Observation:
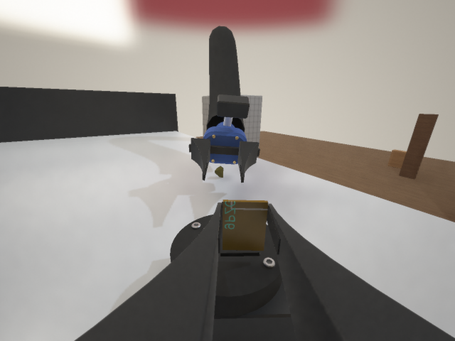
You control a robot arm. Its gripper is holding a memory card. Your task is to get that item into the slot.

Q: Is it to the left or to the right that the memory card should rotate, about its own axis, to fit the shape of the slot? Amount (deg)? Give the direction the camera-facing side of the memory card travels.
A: 3° right

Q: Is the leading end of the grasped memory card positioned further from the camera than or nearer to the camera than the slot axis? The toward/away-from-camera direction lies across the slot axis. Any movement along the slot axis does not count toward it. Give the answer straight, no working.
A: nearer

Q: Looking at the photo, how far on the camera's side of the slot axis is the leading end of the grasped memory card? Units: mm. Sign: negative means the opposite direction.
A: 4

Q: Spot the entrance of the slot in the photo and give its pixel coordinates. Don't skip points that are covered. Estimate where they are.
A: [240, 254]

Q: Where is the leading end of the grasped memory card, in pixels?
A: [243, 249]

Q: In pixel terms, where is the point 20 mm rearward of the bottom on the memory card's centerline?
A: [244, 220]

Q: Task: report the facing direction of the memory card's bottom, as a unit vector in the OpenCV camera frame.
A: [-0.01, 0.94, 0.33]

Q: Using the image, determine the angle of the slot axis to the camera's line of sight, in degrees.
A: 47

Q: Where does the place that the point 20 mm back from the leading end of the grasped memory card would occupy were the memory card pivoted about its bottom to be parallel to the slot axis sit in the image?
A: [244, 220]

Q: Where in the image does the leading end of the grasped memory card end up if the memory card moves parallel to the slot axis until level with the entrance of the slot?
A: [242, 260]

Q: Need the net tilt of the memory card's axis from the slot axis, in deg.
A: 0
